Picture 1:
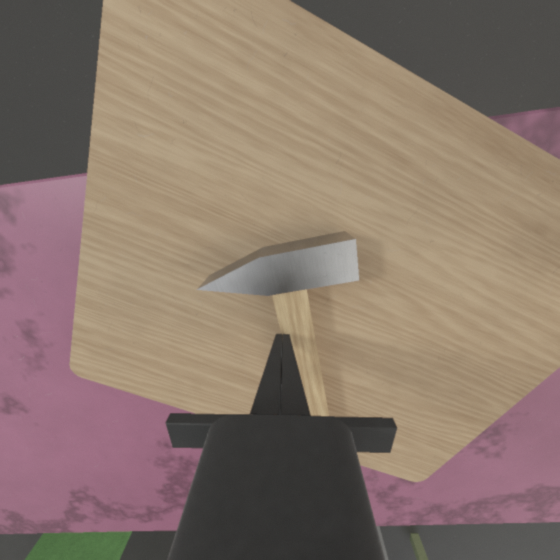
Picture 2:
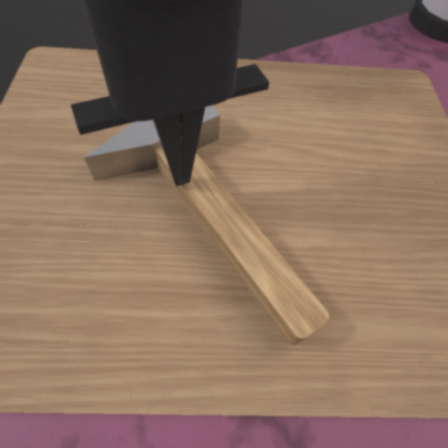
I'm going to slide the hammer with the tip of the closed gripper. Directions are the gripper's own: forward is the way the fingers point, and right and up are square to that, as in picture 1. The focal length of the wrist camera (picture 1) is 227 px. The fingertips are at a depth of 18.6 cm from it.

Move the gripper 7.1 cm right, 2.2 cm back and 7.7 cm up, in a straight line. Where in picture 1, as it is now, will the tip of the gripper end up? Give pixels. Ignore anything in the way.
(401, 252)

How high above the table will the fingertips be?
4.6 cm

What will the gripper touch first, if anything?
Nothing
